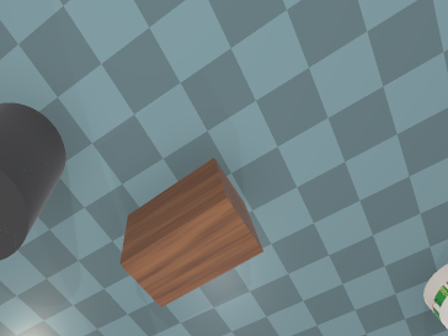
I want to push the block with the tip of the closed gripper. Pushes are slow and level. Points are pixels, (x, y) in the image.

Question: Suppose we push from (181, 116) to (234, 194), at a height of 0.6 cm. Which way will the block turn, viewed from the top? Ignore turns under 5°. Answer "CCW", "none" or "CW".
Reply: CW

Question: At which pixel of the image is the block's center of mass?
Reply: (188, 231)
